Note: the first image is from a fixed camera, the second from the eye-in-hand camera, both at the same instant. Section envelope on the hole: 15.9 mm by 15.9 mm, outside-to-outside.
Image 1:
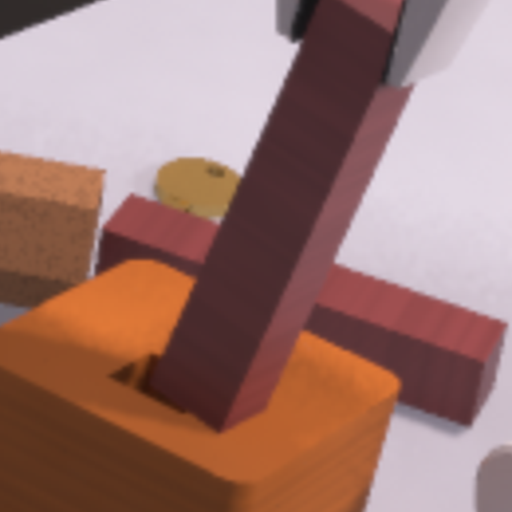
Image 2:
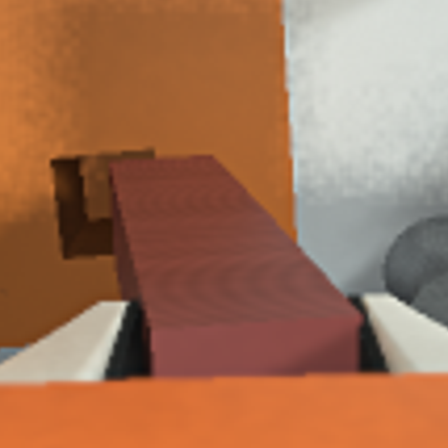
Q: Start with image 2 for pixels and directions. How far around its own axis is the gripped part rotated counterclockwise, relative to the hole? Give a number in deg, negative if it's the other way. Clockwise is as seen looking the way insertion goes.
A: -3
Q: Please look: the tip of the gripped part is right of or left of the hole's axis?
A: right
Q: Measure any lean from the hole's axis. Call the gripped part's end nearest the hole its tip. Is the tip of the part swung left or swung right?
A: It's swung left.
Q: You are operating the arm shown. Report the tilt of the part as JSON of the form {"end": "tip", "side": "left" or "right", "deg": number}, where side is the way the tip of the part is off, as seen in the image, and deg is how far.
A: {"end": "tip", "side": "left", "deg": 9}
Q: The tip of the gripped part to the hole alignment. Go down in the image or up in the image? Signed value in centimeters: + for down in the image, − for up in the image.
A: -0.04
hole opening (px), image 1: (167, 382)
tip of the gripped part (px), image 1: (207, 397)
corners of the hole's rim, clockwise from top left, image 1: (106, 376), (151, 351), (227, 388), (183, 414)
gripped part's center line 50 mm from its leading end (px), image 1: (315, 158)
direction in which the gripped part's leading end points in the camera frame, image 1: [-0.35, 0.87, 0.35]
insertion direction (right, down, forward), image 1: [-0.22, 0.93, 0.28]
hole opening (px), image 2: (107, 204)
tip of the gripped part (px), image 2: (163, 208)
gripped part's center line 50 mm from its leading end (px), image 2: (206, 303)
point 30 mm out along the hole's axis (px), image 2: (78, 254)
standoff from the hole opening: 0.14 cm
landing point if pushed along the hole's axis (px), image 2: (164, 206)
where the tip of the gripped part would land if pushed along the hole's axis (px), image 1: (205, 404)
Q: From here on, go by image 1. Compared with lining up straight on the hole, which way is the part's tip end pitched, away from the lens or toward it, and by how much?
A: Away from the lens, 4°
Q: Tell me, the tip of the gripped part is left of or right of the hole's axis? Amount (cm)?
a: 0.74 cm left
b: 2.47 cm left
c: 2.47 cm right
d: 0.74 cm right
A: d
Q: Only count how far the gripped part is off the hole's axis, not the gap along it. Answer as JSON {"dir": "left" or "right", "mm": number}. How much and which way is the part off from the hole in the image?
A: {"dir": "right", "mm": 7.4}
